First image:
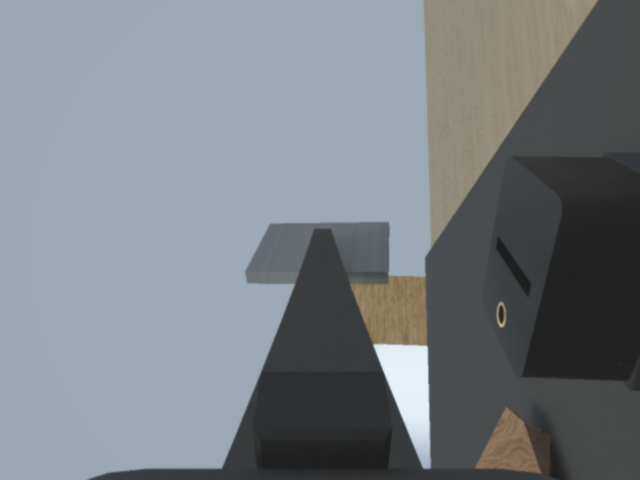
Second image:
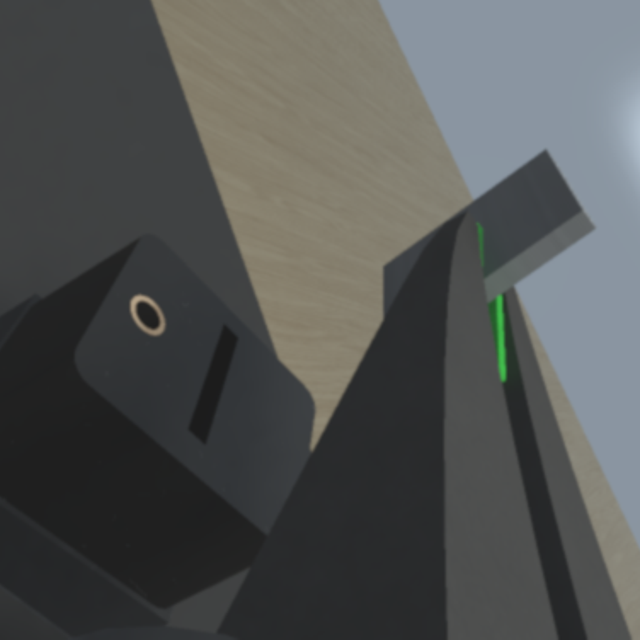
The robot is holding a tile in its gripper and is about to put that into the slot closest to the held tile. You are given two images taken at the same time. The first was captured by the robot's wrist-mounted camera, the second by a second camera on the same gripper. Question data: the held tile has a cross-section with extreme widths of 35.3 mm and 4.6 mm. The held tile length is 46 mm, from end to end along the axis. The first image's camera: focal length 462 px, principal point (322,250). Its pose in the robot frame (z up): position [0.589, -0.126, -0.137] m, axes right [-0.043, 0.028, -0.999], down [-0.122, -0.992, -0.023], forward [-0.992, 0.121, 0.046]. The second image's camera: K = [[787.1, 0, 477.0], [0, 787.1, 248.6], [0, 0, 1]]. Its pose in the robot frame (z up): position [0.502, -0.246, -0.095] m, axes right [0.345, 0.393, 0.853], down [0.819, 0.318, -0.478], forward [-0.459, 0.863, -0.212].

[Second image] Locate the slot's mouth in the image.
(215,379)
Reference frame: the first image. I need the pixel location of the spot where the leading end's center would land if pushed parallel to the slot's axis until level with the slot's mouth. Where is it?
(516,253)
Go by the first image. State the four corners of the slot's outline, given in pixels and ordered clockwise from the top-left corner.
(497,235), (531,283), (528,298), (495,248)
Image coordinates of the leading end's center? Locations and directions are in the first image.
(388,250)
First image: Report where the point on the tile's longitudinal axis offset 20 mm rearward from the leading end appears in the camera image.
(330,250)
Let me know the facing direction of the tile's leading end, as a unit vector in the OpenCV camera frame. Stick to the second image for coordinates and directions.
[-0.80, 0.57, 0.17]
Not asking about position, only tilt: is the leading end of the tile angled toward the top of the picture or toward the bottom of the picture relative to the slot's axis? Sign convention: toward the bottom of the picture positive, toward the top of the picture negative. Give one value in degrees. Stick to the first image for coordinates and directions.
-1
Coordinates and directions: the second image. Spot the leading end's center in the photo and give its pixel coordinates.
(389,311)
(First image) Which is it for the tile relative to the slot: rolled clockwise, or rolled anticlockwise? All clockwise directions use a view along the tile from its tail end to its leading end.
clockwise
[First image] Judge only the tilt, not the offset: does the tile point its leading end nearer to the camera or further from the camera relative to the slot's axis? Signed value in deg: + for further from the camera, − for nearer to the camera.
-6
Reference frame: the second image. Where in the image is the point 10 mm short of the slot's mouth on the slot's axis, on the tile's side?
(251,359)
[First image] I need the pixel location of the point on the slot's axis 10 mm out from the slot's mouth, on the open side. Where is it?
(482,263)
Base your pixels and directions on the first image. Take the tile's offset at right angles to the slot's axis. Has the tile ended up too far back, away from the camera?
No
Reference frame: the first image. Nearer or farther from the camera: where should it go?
farther
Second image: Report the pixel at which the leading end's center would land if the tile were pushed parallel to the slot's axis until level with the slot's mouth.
(229,400)
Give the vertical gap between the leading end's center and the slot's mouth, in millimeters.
42.8 mm
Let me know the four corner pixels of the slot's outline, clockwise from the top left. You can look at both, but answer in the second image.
(224,323), (238,337), (205,445), (187,429)
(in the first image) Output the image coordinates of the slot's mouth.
(511,264)
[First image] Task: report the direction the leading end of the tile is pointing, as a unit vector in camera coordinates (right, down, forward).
[0.99, 0.00, -0.15]
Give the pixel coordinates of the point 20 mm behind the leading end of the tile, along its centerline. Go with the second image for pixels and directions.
(465,257)
